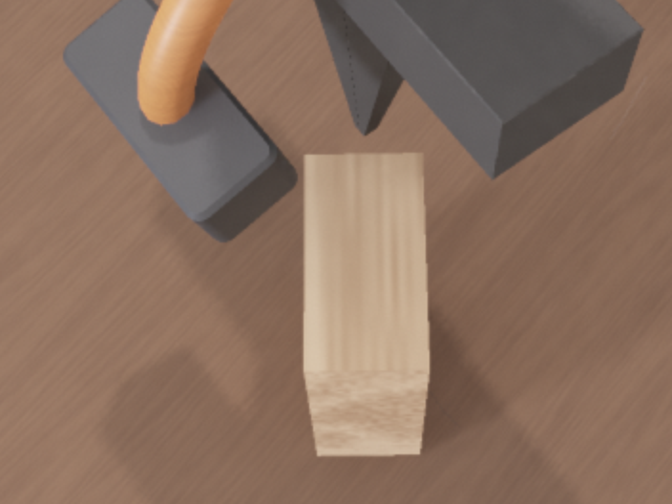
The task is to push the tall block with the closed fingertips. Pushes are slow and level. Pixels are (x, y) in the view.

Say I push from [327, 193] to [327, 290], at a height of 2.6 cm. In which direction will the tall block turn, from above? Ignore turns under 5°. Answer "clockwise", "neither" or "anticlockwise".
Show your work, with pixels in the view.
In the view, it goes mostly down.
The center of mass is at [366, 315]. Projected to the push's height, it's at [366, 334].
The push's line passes left of the center of mass.
Pushing down, left of the center of mass, turns it counterclockwise.
Answer: anticlockwise
